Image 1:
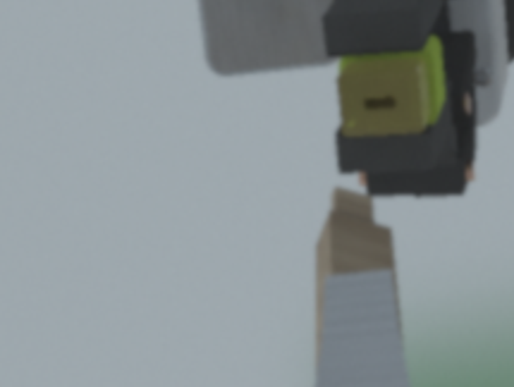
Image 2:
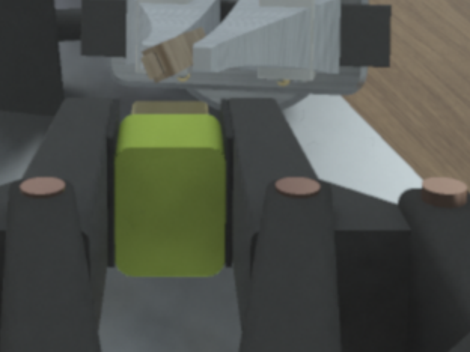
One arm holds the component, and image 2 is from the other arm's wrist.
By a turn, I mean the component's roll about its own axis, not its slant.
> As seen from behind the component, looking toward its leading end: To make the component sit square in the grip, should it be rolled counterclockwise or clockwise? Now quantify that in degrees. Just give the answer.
counterclockwise, 26 deg
